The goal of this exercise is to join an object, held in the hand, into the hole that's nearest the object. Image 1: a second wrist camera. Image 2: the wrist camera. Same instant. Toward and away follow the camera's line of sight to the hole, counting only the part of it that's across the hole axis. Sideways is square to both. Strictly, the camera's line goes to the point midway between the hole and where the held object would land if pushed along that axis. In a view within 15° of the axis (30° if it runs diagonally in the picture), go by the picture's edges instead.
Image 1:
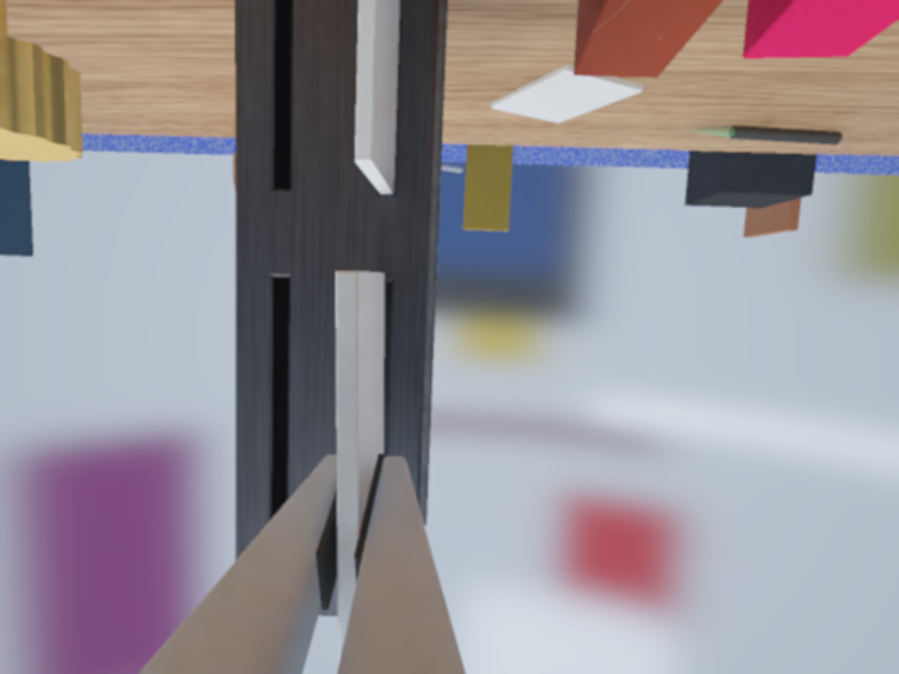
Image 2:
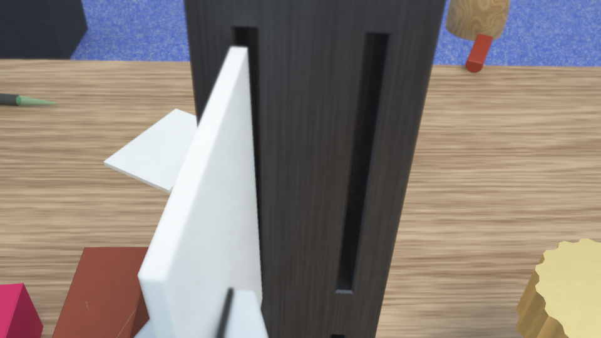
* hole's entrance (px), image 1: (378, 432)
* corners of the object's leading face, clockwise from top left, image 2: (231, 47), (247, 48), (262, 296), (251, 295)
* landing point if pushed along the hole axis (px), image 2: (250, 191)
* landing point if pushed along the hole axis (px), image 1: (378, 423)
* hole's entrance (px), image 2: (250, 183)
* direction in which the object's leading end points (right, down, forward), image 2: [0.09, -0.63, 0.77]
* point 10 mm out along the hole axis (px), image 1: (371, 448)
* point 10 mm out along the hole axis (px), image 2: (243, 221)
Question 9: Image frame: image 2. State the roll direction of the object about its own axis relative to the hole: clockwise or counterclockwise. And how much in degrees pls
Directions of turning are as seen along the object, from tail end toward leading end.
counterclockwise, 2°
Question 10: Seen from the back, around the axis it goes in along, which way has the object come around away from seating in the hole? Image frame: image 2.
Counterclockwise
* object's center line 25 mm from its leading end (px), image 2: (223, 306)
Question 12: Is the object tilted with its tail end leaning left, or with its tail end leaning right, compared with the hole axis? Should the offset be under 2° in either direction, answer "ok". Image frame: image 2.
left
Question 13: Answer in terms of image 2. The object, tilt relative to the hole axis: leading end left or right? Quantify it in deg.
right, 3°
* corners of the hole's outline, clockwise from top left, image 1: (374, 280), (390, 281), (381, 575), (366, 574)
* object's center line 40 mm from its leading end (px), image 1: (352, 513)
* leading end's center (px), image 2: (249, 195)
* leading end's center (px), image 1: (377, 425)
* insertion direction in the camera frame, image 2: [0.04, -0.64, 0.77]
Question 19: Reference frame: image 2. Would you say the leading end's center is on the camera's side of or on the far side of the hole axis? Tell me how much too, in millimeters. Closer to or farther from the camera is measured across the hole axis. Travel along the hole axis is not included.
far side, 1.9 mm
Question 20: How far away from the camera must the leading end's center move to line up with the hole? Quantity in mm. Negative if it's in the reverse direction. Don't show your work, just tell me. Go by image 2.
-1.9
